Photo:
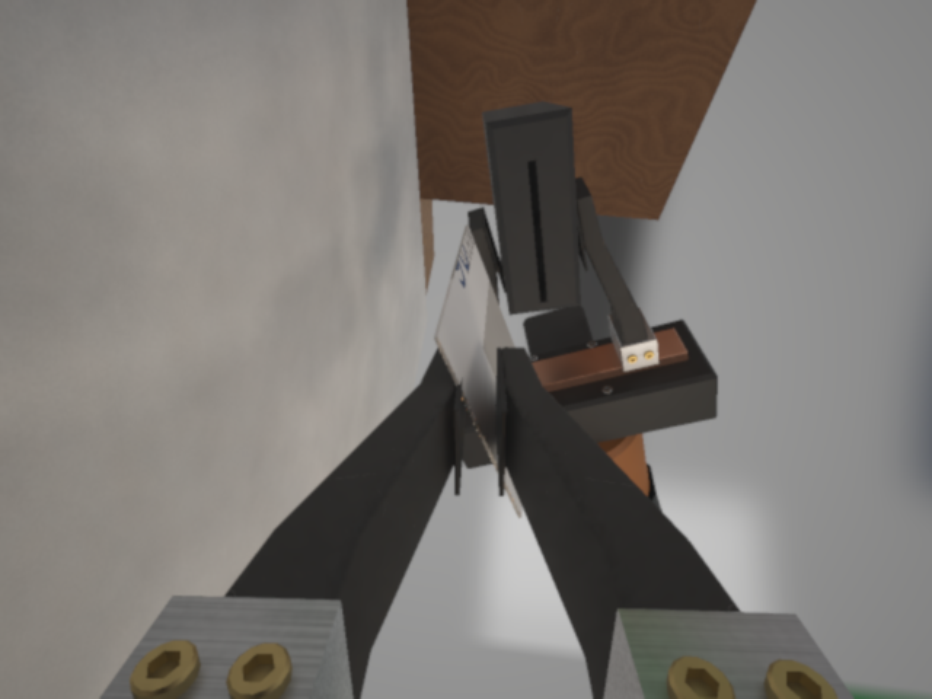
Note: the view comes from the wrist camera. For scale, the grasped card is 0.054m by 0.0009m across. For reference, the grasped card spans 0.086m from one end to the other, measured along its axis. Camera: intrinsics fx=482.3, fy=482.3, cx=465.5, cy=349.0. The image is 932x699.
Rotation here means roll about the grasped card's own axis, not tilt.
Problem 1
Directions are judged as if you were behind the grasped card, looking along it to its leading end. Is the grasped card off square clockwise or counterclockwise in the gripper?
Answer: Counterclockwise
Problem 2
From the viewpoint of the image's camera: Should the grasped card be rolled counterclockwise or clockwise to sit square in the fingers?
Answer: Clockwise
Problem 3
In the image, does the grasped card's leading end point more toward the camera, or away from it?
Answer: Away
